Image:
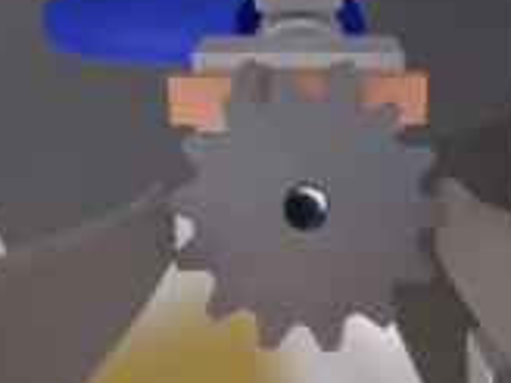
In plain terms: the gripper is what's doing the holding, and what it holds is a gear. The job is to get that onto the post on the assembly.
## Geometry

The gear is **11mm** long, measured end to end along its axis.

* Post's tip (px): (293, 215)
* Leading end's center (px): (306, 210)
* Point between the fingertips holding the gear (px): (306, 218)
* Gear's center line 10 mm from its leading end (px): (306, 207)
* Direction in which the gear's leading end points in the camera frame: [-0.02, 0.18, 0.98]
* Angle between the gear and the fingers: 17.1°

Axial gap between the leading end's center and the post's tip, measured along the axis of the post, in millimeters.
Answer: Hard to tell when looking along the axis: about 0 to 5 mm. A side view would help.
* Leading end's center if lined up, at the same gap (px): (293, 215)
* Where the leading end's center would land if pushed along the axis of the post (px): (306, 210)

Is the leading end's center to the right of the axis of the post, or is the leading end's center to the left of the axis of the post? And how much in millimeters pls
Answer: Right, 2.6 mm

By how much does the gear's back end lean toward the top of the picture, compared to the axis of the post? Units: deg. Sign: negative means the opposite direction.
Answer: 0.0

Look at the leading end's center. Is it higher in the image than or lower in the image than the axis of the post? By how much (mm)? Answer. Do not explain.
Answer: Higher, 0.9 mm
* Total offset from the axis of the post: 2.8 mm
